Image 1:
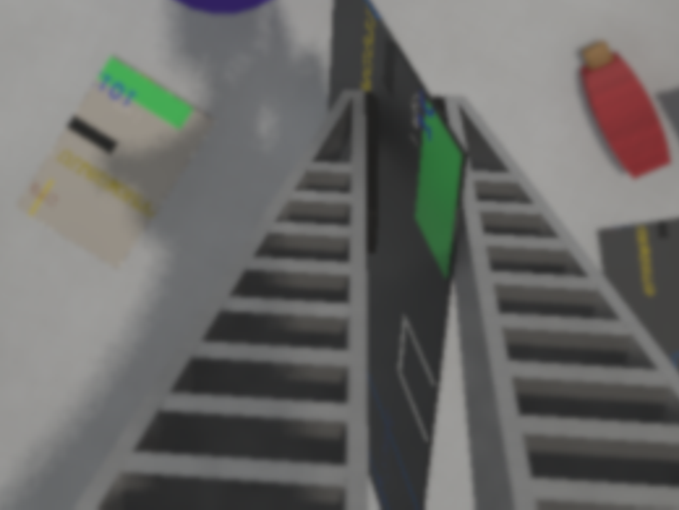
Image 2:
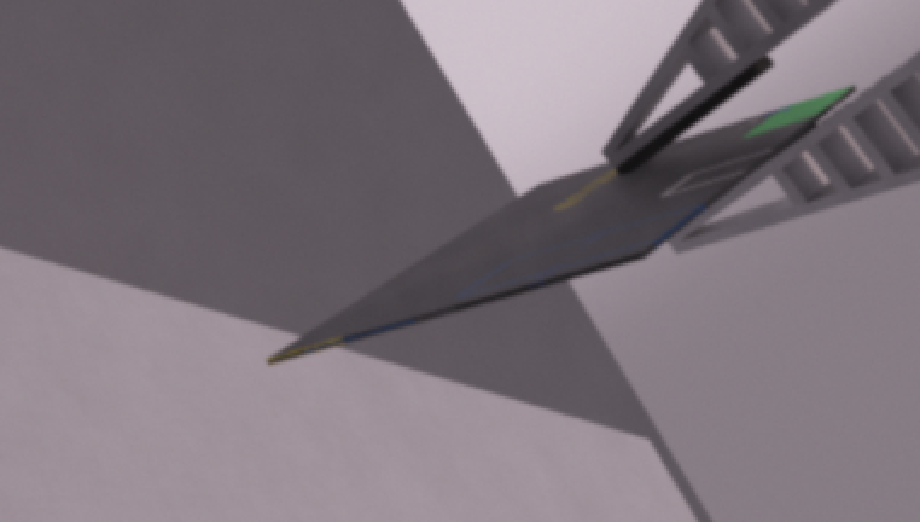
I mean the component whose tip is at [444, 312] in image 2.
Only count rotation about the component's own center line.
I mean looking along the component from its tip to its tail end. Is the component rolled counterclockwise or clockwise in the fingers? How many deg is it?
clockwise, 18 degrees
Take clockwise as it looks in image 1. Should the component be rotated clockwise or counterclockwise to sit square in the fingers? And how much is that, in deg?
clockwise, 18 degrees
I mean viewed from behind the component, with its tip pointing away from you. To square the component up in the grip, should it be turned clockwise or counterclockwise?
clockwise
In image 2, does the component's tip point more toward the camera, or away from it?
toward
